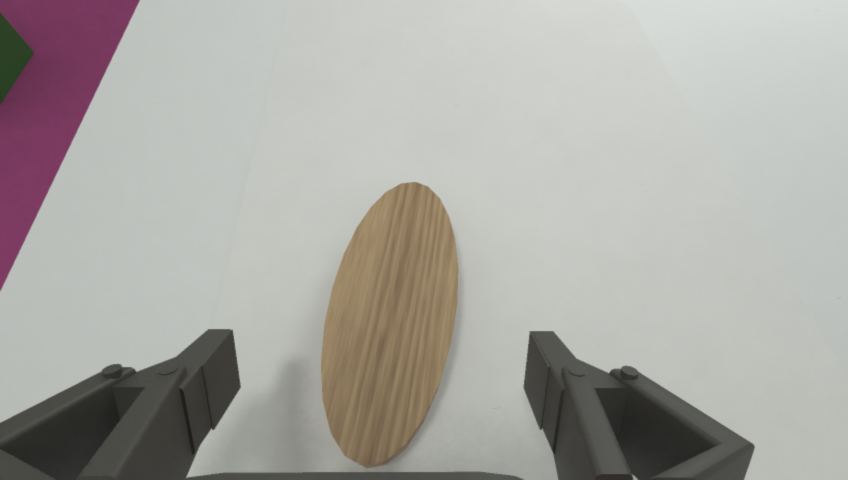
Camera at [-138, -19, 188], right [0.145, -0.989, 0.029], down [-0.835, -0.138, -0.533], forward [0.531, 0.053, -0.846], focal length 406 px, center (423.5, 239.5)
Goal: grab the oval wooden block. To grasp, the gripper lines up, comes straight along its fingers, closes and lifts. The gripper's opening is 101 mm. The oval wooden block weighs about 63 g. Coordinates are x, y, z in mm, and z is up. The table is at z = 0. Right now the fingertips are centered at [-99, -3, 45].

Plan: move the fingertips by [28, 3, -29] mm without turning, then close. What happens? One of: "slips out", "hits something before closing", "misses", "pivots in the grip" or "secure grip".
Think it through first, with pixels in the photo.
Open fingertips: [278, 312] and [504, 314]
Their height above the table: 16 mm
Way in: clear.
The fingers overlap it by 16 mm from their tips.
Width at the pads: 57 mm
Once gripped, the pads press on it about 5° from head-on.
Weight: about 63 g
Center of mass: [394, 303]
The pads can hold that.
Answer: secure grip
